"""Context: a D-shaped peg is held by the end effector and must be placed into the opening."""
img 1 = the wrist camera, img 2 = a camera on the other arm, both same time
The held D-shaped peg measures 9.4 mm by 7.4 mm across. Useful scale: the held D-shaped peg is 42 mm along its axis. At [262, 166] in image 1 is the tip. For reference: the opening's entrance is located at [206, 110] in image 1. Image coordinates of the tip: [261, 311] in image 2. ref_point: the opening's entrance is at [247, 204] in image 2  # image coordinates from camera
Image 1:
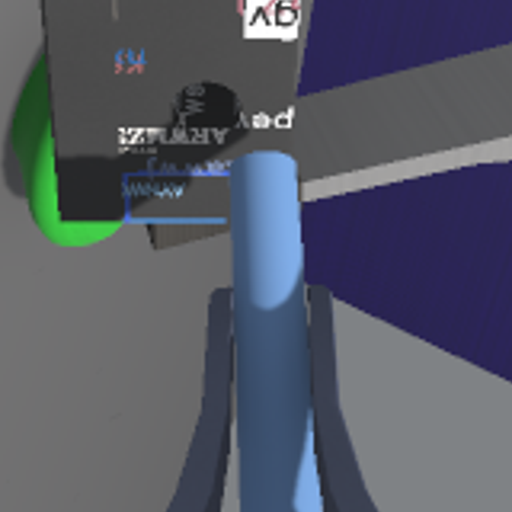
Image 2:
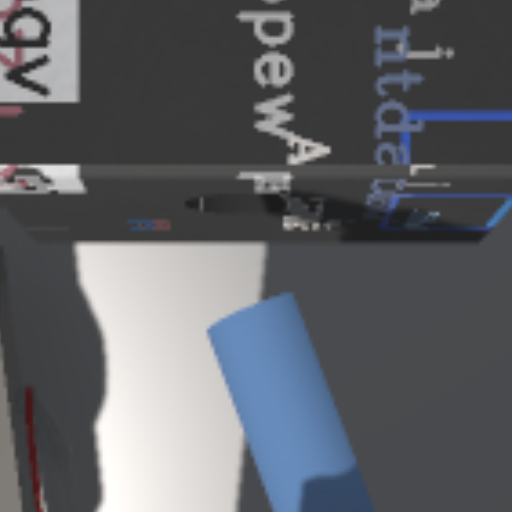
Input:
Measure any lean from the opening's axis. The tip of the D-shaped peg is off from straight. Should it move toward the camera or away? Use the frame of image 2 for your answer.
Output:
toward
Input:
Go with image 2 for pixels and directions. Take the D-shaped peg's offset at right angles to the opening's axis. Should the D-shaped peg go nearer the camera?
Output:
No
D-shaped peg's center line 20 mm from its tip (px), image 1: [270, 318]
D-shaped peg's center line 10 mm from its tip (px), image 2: [305, 428]
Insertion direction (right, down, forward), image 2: [0.00, -1.00, 0.07]
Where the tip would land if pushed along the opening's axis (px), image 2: [261, 186]
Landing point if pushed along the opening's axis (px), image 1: [262, 116]
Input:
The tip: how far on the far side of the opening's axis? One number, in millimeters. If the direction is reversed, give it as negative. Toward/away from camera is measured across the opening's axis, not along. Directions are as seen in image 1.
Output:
1.0
